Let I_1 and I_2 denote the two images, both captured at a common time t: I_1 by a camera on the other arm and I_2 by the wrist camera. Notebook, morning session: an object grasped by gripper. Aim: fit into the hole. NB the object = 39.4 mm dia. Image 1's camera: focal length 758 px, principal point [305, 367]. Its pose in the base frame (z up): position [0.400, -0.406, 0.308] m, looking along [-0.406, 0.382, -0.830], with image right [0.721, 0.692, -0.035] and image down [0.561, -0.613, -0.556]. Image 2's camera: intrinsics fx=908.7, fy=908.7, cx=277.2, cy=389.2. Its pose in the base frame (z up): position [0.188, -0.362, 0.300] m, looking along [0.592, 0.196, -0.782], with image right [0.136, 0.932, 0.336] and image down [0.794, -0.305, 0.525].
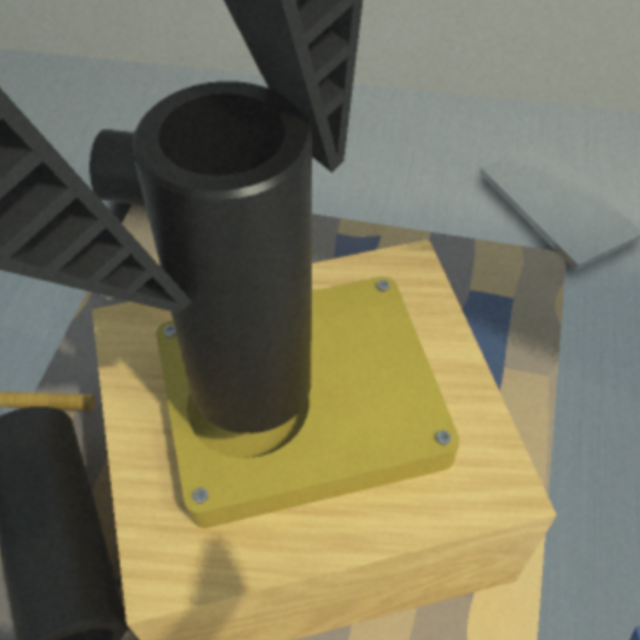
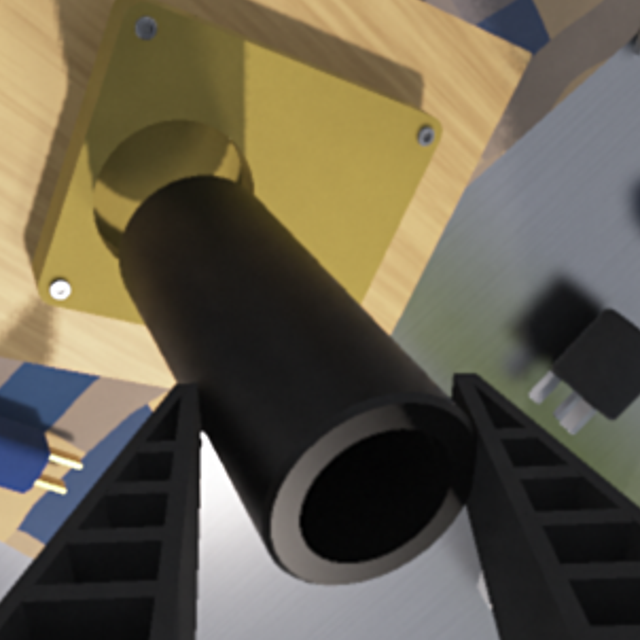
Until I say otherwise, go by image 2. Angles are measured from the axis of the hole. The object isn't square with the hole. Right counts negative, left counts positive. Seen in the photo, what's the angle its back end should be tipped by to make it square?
1.8°
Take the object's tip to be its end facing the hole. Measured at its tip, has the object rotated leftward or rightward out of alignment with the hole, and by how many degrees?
Leftward, 1.8°
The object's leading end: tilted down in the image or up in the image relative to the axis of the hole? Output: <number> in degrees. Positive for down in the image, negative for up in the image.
-0.4
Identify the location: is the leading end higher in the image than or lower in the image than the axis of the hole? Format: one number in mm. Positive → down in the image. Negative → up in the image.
5
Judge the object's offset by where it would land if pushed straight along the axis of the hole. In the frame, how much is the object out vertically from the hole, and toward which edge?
5 mm, toward the bottom edge
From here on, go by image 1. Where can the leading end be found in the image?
[250, 380]
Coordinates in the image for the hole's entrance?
[248, 403]
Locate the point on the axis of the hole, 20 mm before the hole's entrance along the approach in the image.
[242, 371]
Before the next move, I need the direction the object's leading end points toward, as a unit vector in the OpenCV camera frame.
[0.01, 0.57, 0.82]
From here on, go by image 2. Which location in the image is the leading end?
[197, 252]
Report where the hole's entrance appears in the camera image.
[176, 202]
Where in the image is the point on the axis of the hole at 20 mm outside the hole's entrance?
[196, 232]
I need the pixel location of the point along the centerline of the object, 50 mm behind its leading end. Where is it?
[271, 354]
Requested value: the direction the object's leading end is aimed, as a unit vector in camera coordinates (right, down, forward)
[-0.37, -0.52, 0.77]
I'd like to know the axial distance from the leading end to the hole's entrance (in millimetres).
21 mm
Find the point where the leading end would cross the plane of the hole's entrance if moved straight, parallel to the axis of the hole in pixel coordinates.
[176, 220]
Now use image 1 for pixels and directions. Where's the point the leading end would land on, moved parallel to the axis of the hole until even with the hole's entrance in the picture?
[256, 413]
